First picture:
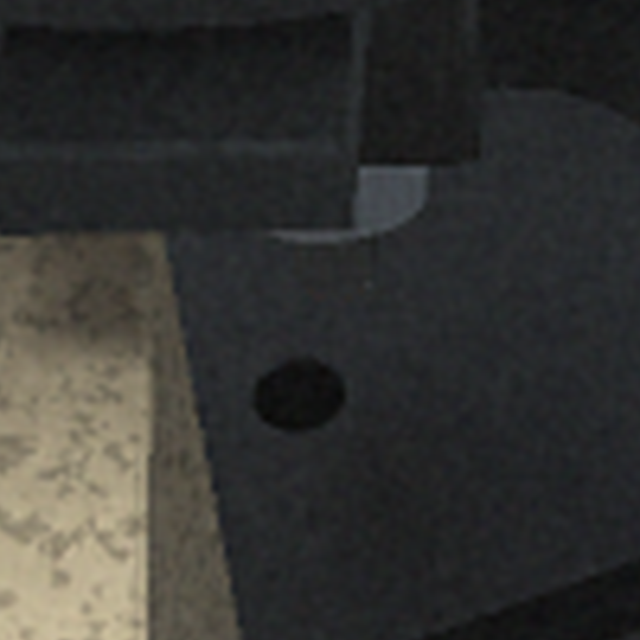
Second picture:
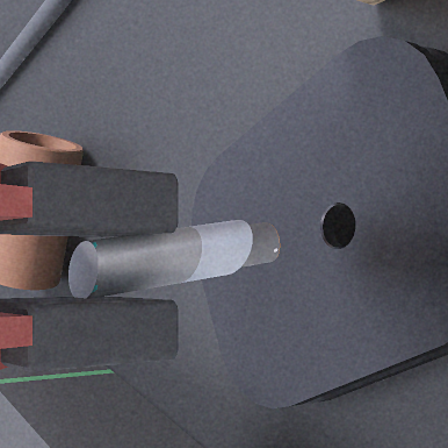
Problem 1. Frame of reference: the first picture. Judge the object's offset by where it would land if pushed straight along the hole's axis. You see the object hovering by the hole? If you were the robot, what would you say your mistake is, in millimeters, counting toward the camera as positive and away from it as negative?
-2 mm
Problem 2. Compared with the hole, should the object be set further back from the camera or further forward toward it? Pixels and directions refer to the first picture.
Further forward
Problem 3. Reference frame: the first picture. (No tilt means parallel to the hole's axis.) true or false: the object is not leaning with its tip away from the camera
true
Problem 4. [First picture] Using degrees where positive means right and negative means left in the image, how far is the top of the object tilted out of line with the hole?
10.3°
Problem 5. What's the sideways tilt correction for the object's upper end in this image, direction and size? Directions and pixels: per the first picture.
Left, 10.3°
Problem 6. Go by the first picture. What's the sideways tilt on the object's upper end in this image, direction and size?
Right, 10.3°
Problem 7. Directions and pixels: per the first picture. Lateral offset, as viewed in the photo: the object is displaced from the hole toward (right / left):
Right
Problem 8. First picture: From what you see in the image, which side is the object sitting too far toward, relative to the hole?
The right
